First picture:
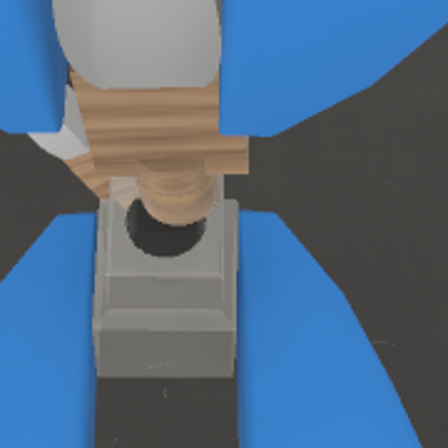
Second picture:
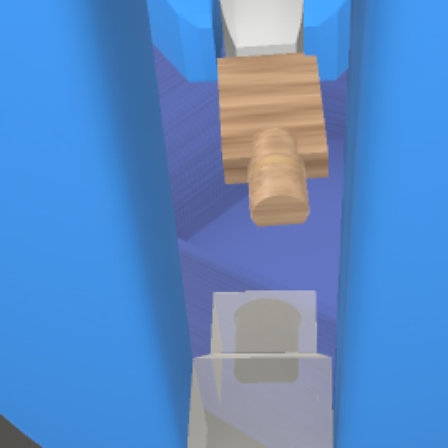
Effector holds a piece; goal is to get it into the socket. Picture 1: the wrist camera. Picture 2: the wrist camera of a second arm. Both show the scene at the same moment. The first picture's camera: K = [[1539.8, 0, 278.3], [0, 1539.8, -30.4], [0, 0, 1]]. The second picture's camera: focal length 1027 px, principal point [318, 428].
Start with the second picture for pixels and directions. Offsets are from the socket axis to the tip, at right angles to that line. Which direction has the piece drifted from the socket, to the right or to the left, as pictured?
It has drifted to the right.

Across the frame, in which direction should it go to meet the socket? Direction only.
left

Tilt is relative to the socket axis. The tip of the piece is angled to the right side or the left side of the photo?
It is angled to the right side.

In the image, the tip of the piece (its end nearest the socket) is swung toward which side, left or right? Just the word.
right

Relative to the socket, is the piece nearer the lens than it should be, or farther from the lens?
Nearer

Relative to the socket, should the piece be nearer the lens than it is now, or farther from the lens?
Farther
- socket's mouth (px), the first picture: [166, 220]
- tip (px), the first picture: [180, 190]
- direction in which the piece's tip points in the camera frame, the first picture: [0.02, 0.56, 0.83]
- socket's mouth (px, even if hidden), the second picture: [267, 318]
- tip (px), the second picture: [280, 214]
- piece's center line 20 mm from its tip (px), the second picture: [269, 88]
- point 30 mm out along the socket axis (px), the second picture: [271, 119]
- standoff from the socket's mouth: 12.2 mm
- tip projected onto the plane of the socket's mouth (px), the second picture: [278, 302]
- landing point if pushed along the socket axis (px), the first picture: [180, 250]
